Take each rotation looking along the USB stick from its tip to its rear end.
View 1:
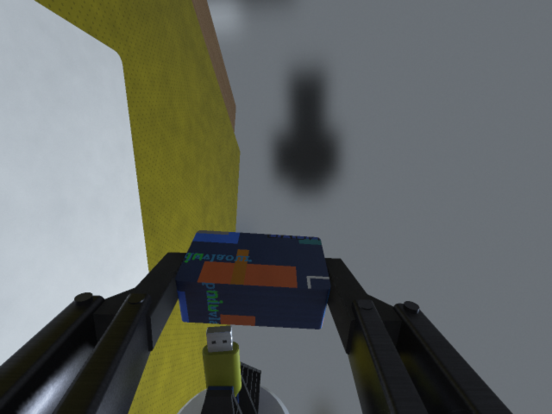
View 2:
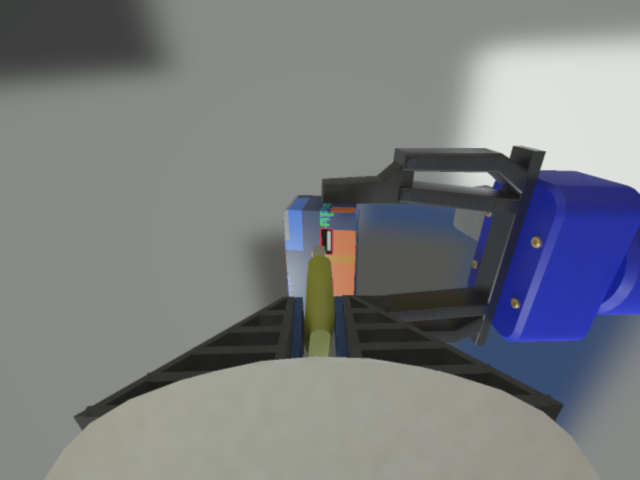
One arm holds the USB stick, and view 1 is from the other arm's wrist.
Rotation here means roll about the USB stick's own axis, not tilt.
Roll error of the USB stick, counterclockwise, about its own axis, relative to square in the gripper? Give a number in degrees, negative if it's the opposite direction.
5.9
